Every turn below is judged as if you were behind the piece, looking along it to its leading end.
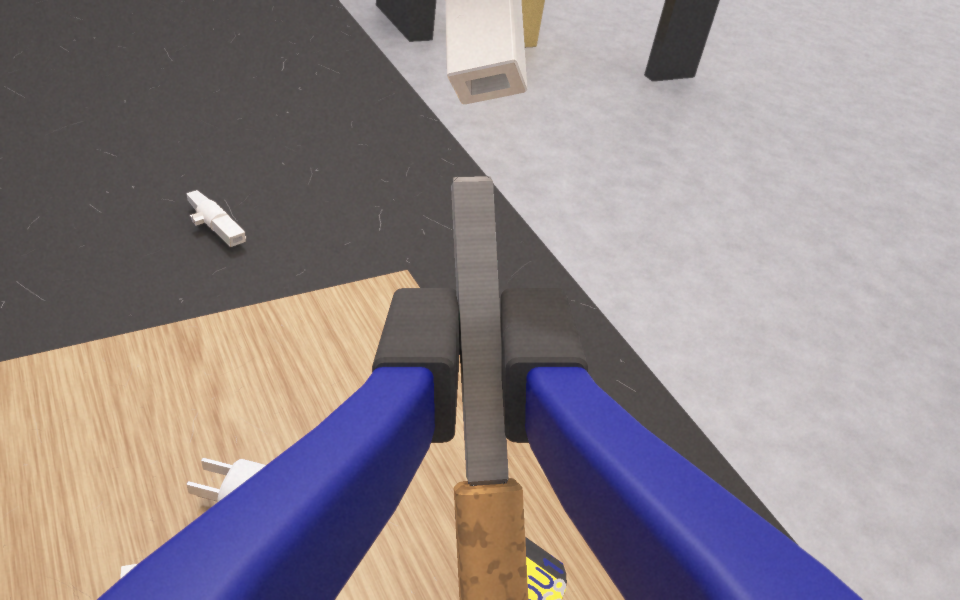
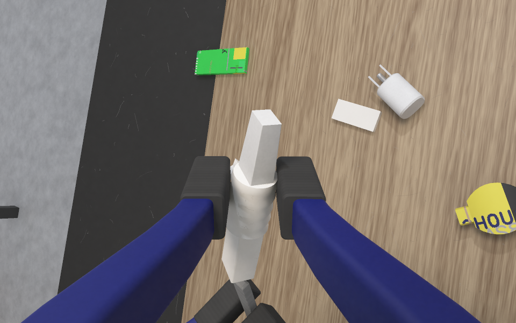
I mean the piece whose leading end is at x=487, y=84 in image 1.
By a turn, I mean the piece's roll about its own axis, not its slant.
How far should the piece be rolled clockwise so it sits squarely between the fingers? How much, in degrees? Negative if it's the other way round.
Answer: +21
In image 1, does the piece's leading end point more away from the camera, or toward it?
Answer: toward
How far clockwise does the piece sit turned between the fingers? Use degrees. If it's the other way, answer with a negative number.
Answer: -21
